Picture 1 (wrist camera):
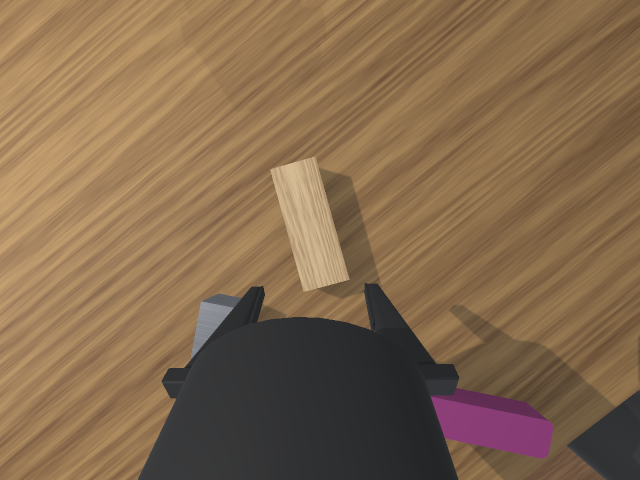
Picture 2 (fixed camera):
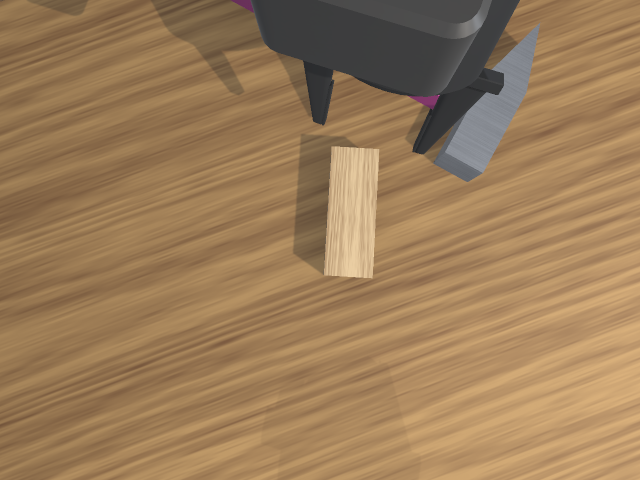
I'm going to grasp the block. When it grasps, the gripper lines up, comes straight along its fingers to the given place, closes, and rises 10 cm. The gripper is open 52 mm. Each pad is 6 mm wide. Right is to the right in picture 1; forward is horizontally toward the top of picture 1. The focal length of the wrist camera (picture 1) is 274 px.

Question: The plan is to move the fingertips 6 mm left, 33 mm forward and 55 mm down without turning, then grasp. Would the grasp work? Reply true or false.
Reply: true
